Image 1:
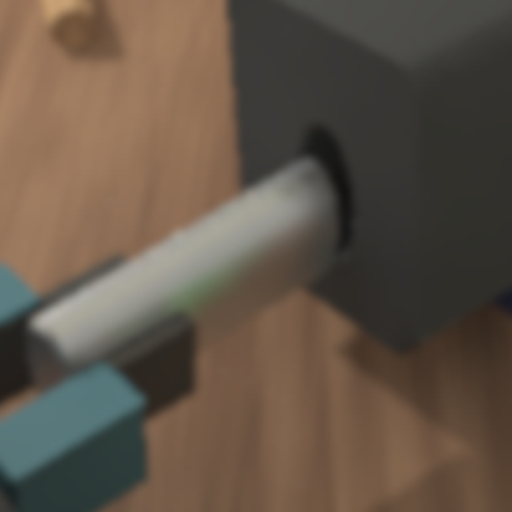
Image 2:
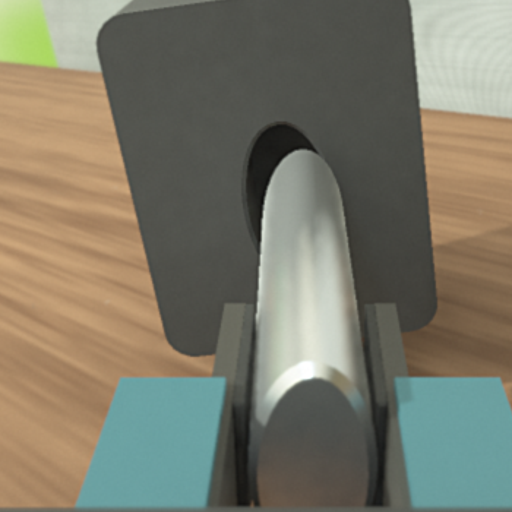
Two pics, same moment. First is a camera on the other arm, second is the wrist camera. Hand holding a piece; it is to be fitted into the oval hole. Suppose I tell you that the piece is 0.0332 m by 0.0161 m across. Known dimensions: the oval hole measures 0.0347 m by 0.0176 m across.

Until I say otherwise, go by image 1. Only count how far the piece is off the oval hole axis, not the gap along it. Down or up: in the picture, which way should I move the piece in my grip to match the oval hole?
up

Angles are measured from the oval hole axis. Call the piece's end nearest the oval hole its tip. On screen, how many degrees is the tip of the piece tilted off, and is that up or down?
3°, up

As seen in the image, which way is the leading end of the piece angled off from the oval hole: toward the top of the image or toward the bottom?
top

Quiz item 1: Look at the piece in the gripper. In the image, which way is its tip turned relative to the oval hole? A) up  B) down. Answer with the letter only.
A

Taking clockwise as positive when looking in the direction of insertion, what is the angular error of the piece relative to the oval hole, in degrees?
8°

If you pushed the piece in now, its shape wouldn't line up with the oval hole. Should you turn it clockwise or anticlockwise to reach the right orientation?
Turn it anticlockwise.
